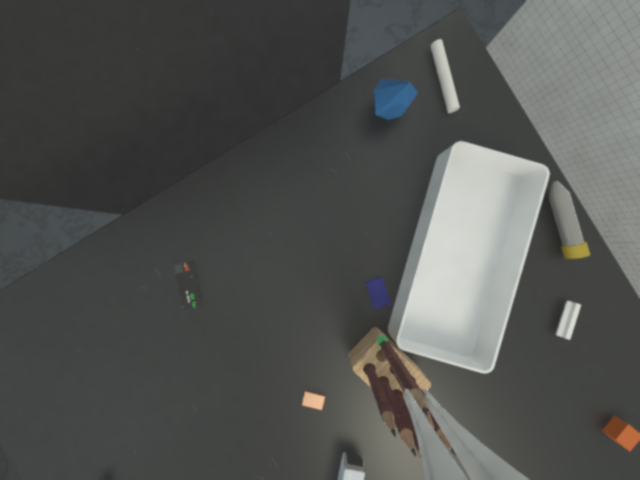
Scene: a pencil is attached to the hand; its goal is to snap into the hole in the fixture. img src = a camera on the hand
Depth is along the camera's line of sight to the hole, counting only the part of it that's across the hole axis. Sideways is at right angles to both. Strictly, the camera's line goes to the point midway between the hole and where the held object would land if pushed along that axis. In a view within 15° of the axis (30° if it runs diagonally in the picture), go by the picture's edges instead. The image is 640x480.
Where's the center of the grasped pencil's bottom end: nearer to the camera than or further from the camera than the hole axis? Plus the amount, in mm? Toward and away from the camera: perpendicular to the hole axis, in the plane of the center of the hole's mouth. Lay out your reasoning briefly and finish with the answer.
Leading end at x=381, y=340, hole at x=382, y=355
Gap along the axis ≈ 1.9 mm
Pushed straight in, it lands at x=381, y=339
Its miss has a component of 14.3 px nearer to the camera
Scale that way ≈ 0.95 px/mm
Offset = 14.3 / 0.95 = 15.1 mm
=> 15.1 mm nearer

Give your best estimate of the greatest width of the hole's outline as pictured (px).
13

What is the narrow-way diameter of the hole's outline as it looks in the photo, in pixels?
13

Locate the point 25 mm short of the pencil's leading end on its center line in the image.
x=388, y=350

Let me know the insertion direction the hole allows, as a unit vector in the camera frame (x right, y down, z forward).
[0.00, 0.00, 1.00]

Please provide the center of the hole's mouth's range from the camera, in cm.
30.7 cm

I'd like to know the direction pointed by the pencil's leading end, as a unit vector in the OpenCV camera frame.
[0.00, 0.00, 1.00]

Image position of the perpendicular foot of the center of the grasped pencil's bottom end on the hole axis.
x=382, y=356
